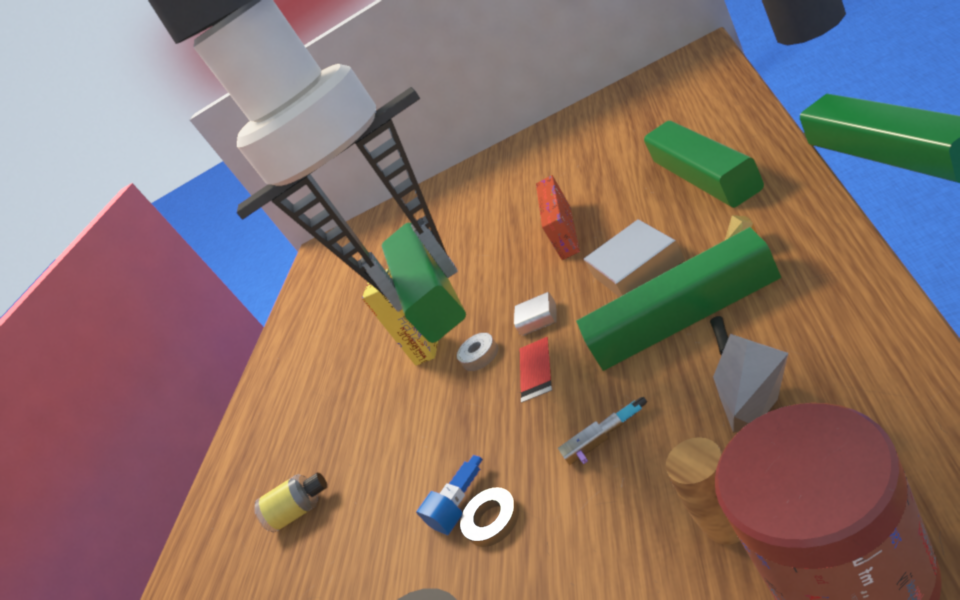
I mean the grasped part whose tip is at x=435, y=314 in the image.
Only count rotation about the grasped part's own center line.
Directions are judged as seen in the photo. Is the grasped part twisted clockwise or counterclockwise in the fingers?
counterclockwise
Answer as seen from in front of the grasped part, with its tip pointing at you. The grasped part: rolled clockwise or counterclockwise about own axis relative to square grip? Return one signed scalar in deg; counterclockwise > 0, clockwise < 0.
6
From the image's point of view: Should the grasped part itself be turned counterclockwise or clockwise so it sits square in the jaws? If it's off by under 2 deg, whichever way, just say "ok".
clockwise
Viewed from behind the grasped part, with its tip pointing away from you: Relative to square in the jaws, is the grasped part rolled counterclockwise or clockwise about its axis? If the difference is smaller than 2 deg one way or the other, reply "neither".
clockwise
